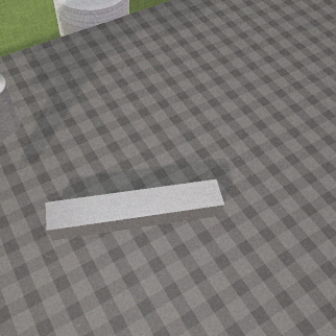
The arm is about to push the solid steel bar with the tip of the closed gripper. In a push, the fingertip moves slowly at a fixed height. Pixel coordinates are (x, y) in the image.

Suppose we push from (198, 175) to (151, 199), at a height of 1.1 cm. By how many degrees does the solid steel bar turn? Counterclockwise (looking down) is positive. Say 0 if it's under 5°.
-12
